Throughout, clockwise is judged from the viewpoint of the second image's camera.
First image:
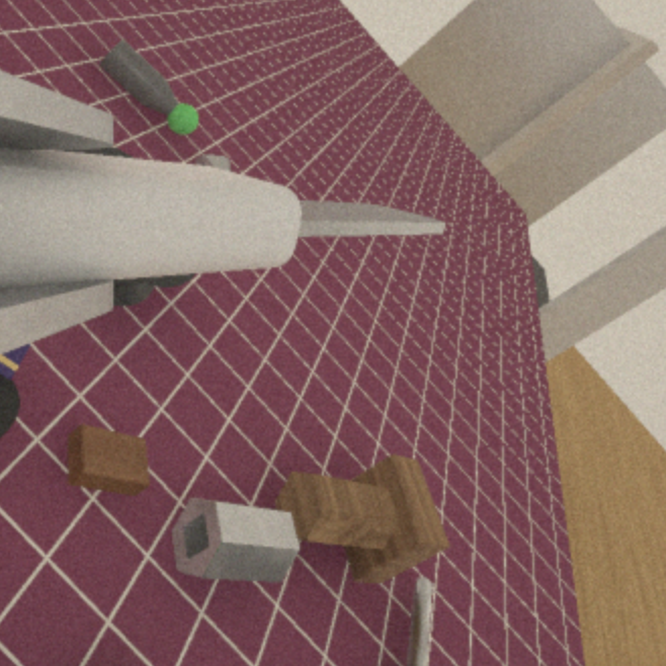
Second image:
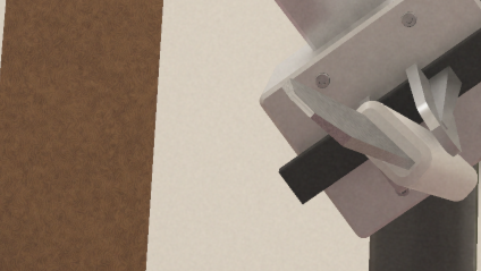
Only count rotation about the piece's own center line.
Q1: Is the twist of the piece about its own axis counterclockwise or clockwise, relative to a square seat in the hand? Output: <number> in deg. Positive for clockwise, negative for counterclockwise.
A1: -13

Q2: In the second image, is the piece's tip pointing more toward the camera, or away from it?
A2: toward
